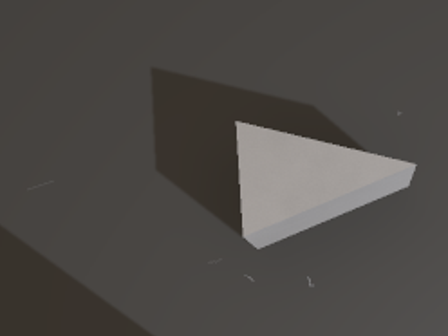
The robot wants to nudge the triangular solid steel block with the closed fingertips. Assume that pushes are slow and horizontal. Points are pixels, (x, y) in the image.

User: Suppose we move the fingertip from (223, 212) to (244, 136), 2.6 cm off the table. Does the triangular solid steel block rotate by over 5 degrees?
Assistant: Yes

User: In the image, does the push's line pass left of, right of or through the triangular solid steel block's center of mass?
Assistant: Left of it

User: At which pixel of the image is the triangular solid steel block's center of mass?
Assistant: (302, 184)

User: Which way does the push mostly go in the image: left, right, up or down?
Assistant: up
